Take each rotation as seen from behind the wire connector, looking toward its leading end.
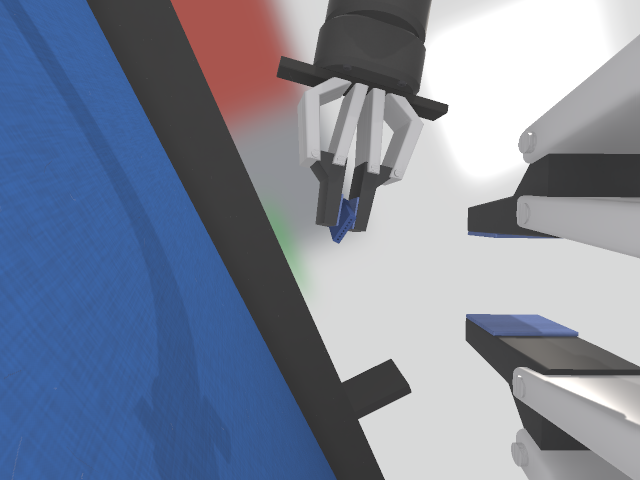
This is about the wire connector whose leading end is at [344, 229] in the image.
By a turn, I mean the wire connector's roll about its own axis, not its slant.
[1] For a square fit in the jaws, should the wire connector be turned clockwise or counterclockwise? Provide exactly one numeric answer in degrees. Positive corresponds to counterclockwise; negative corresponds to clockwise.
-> -16

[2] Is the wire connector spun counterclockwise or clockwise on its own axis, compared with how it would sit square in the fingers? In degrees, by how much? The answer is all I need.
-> Counterclockwise, 16 deg
